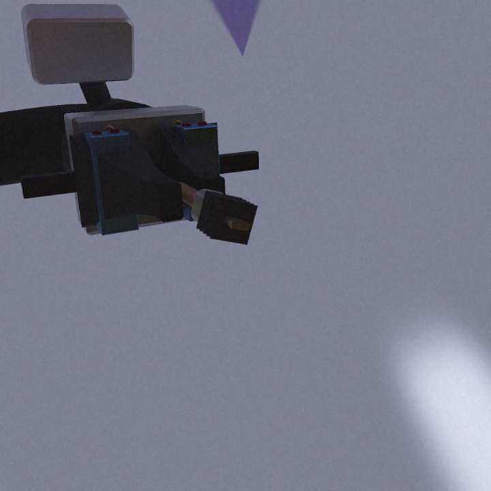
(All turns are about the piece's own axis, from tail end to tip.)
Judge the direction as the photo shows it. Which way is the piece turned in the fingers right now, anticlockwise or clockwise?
clockwise

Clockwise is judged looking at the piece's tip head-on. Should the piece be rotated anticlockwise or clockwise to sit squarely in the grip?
anticlockwise
